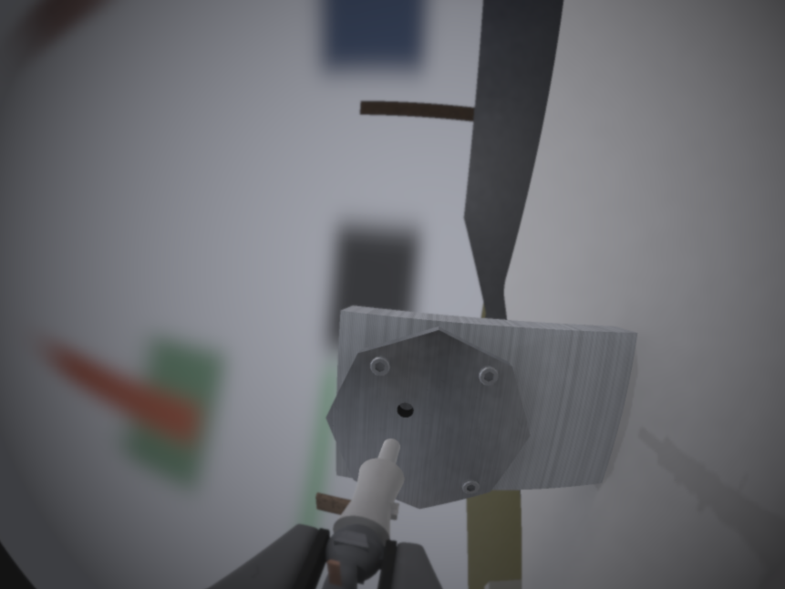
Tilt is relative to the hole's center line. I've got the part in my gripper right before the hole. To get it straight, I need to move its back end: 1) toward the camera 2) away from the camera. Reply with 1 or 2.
1
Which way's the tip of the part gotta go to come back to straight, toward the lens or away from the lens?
Away
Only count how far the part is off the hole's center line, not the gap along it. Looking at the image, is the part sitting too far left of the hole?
Yes
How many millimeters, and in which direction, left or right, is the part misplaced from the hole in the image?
1.6 mm, left
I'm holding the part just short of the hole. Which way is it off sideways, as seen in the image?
Left.
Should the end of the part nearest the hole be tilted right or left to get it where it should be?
left
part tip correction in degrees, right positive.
-2
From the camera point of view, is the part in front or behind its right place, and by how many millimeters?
Behind, 4.1 mm
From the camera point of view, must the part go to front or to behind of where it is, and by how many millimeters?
To front, 4.1 mm
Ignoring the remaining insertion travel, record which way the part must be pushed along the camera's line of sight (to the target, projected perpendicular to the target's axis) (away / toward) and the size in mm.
Toward, 4.1 mm
